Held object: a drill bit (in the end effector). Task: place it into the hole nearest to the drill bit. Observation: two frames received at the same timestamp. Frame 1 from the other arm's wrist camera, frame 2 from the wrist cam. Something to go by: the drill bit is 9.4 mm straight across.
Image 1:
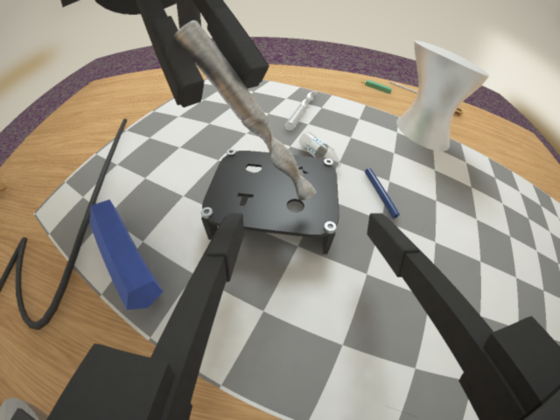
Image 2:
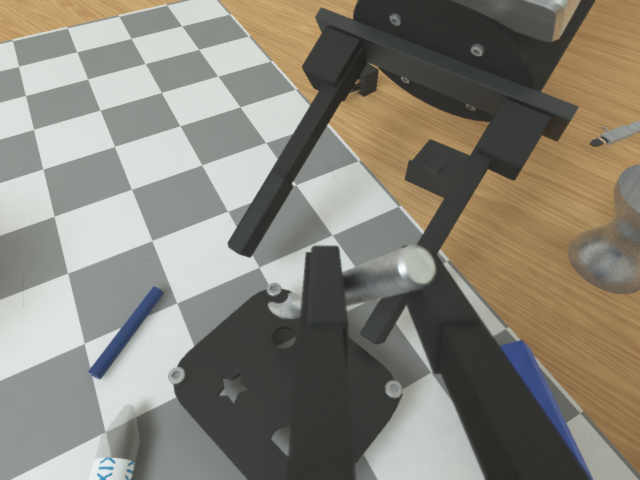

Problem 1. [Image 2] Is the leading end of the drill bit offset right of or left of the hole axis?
left
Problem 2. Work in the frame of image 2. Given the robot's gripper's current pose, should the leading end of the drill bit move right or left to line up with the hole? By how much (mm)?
1 mm right
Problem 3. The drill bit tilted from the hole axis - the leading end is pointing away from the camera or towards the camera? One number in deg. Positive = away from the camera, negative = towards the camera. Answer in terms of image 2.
+26.2
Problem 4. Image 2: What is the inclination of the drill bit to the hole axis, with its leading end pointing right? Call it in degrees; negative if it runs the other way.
-19.3
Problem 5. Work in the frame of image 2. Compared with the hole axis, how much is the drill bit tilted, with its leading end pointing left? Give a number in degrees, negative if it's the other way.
+19.3
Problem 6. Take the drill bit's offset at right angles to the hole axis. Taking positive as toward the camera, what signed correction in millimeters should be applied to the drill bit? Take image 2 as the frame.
+6 mm
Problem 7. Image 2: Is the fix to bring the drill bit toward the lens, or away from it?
Toward the lens, 6 mm.
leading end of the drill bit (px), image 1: (307, 195)
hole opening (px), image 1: (295, 205)
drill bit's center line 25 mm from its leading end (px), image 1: (283, 159)
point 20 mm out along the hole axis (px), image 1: (299, 178)
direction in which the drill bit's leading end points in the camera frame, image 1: [0.50, 0.58, 0.64]
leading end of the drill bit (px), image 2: (277, 310)
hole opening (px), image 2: (283, 337)
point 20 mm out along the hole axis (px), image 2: (280, 314)
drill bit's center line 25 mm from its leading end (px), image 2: (301, 302)
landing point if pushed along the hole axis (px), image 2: (280, 324)
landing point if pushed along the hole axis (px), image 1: (305, 211)
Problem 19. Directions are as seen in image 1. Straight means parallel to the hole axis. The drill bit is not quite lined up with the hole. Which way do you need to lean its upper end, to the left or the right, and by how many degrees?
To the right, 32.0°
